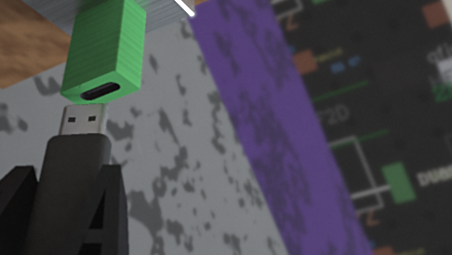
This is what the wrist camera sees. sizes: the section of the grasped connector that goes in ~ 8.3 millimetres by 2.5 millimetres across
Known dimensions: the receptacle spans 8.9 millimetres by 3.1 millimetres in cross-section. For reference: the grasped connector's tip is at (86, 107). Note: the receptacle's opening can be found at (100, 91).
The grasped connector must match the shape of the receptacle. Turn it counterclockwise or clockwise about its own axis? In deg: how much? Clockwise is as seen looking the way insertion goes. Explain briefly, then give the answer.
Across its tip, its midline runs from (64, 108) to (108, 105)
Matched to the receptacle, that would run from (69, 113) to (103, 100)
So it's rolled about 28° clockwise
Answer: counterclockwise, 28°
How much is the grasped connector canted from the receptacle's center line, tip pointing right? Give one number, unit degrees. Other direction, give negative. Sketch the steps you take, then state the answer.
Tip at (86, 107)
20 mm back along its center line: (67, 213)
If it were straight, that would be at (69, 213)
The difference has a component of 2.3 px left
At about 6.46 px/mm, that's 2.3 / 6.46 = 0.4 mm
Its tail end leans asin(0.4 / 20) = 1° that way, so its tip points right
Answer: 1
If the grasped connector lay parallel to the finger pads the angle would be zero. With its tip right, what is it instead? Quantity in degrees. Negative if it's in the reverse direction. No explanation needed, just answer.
-3
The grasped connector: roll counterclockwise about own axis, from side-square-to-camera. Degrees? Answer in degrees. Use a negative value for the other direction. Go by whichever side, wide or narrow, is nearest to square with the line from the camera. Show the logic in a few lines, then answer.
Across its tip, its midline runs from (64, 108) to (108, 105)
Square to the camera, that would run from (63, 104) to (108, 109)
So it's rolled about 19° counterclockwise
Answer: 19
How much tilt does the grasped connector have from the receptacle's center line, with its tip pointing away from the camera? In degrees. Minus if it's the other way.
0
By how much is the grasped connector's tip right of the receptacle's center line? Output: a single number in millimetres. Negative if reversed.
-2.0
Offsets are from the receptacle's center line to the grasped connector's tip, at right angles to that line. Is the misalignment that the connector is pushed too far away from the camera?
Yes
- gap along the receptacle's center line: 2.3 mm
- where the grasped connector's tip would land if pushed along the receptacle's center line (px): (88, 96)
